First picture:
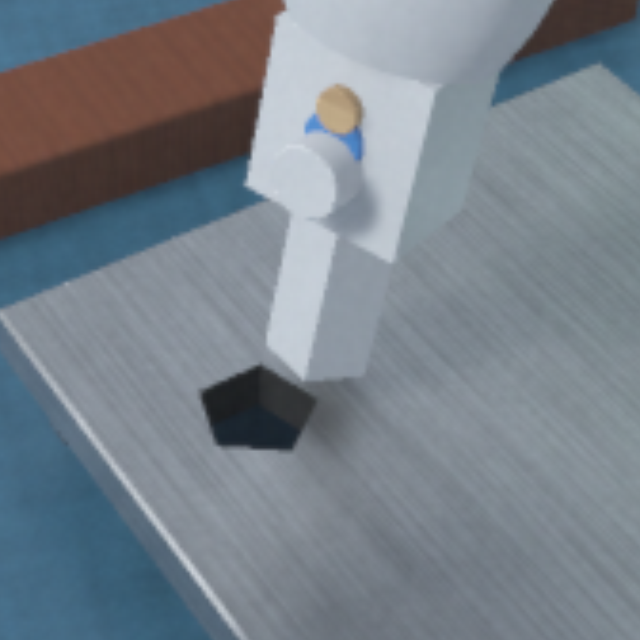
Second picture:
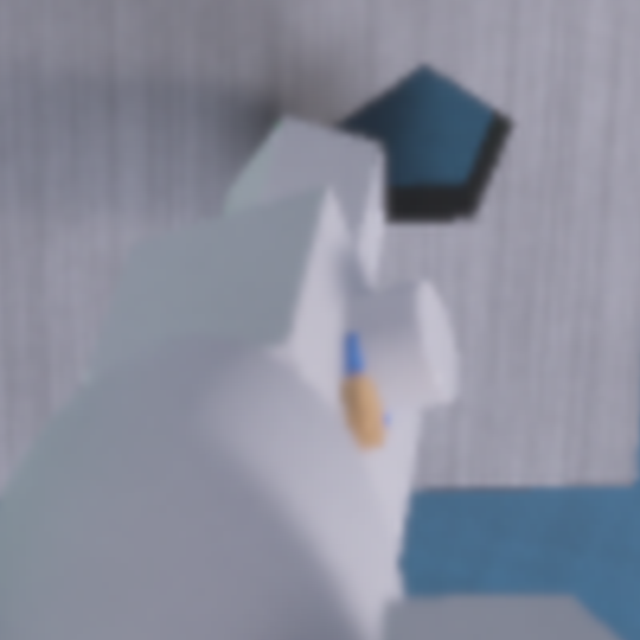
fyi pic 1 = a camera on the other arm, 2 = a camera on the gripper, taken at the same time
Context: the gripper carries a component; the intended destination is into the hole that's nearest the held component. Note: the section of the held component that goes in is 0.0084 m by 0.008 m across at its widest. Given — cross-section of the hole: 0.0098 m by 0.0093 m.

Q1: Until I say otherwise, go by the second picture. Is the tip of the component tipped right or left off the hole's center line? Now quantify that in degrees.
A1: right, 10.2°
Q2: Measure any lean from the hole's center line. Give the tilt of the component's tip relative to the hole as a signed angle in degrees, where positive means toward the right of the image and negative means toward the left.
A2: +10.2°
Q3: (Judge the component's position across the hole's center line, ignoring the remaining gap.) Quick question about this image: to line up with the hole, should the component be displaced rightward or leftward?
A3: It should be displaced rightward.
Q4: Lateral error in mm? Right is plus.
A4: -5.8 mm
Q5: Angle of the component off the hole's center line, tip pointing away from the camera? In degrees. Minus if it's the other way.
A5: -0.2
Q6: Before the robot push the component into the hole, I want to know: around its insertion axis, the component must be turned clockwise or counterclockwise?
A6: Clockwise
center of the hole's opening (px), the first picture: (257, 409)
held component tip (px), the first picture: (318, 351)
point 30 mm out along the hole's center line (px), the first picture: (269, 121)
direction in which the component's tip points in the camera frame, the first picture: [-0.11, 0.79, 0.60]
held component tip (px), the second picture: (314, 186)
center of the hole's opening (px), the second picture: (421, 152)
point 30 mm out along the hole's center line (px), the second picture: (483, 432)
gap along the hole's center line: 3.5 mm
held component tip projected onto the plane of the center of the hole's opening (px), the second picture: (310, 158)
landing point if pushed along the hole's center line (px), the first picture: (316, 381)
